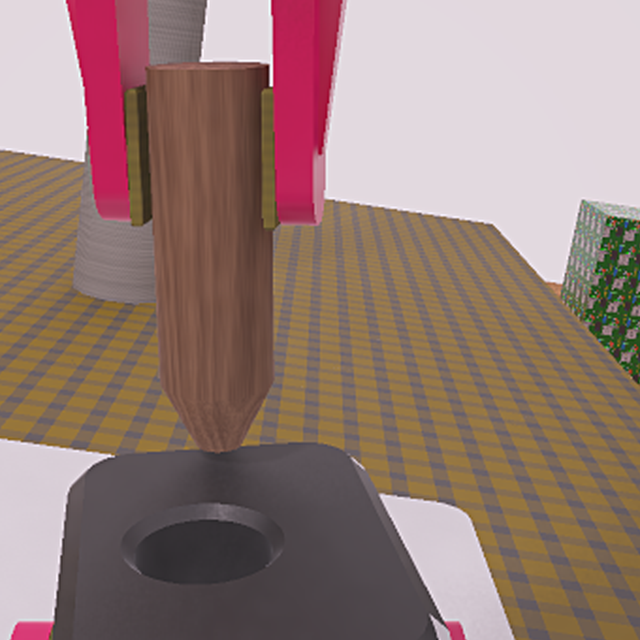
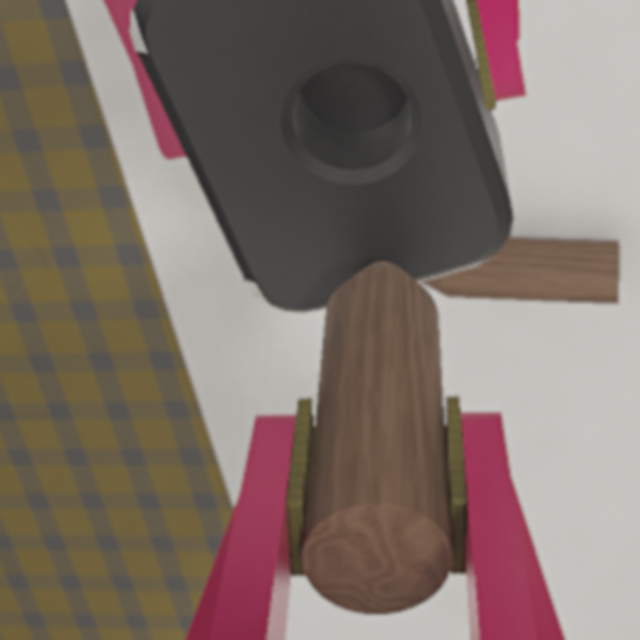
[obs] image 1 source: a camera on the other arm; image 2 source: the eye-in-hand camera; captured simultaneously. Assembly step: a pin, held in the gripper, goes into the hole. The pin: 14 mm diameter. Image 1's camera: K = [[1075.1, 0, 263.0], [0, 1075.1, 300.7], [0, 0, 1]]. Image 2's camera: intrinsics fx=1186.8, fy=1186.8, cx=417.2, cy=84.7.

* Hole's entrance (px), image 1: (202, 541)
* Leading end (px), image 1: (219, 442)
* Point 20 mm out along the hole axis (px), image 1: (196, 360)
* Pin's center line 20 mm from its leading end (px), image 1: (214, 287)
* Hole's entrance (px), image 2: (351, 122)
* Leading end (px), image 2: (382, 281)
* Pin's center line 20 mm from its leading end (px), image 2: (380, 381)
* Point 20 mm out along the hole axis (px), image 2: (345, 206)
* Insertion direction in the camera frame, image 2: [-0.02, -0.42, 0.91]
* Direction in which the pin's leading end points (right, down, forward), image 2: [-0.02, -0.42, 0.91]
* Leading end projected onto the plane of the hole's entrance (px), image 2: (382, 274)
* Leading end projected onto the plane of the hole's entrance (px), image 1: (219, 453)
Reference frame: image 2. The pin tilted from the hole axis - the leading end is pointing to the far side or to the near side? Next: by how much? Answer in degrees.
0°
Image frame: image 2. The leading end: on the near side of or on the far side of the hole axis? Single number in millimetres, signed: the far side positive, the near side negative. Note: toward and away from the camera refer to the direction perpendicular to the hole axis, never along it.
+21.7
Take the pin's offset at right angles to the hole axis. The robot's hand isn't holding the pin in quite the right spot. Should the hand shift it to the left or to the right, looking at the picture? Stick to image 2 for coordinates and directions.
It should shift it to the left.
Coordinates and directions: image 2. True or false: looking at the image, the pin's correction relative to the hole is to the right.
False
